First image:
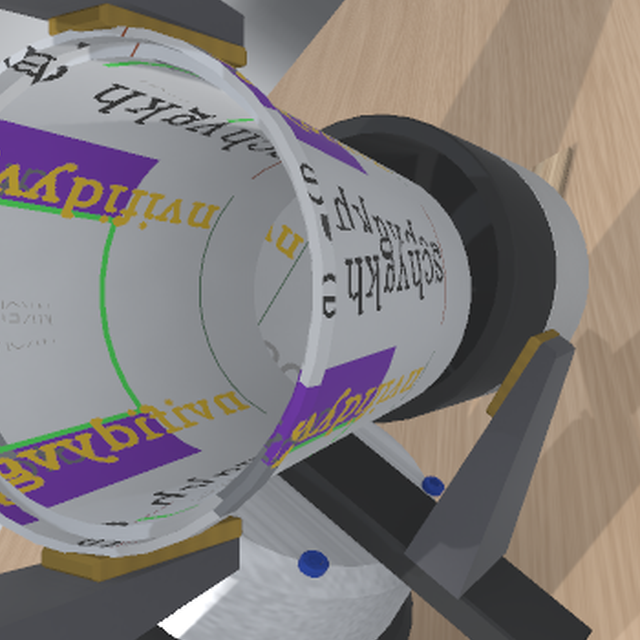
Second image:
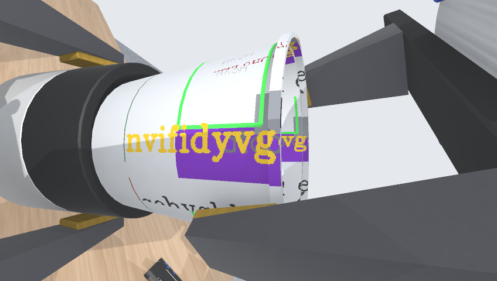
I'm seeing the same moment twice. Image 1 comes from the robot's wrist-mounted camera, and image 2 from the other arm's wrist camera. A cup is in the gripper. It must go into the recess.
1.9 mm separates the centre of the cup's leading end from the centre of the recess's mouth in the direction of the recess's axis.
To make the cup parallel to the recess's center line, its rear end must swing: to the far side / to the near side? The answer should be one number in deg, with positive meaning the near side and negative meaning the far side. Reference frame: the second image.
-1

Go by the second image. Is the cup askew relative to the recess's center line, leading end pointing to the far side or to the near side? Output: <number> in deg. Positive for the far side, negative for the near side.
1

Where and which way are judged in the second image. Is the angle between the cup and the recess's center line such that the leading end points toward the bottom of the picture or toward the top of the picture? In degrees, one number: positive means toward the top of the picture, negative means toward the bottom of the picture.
0

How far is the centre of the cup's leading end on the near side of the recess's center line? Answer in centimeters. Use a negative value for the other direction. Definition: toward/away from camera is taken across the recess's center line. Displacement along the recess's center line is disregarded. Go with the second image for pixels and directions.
0.36

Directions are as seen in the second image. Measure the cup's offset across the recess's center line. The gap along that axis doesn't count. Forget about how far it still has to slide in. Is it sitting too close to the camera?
Yes

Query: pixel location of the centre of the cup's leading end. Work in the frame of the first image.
(357, 290)

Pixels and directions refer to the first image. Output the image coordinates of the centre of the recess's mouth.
(371, 267)

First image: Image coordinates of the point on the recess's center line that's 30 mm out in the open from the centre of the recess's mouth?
(241, 259)

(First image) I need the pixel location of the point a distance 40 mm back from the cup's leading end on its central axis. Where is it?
(151, 290)

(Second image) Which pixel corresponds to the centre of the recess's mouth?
(149, 140)

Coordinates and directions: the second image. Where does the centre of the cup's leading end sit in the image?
(146, 143)

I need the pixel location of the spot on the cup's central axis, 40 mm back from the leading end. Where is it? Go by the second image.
(271, 143)

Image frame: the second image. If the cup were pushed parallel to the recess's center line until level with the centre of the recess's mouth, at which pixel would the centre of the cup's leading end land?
(141, 143)

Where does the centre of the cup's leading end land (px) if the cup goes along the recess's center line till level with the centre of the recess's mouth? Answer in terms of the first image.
(364, 290)
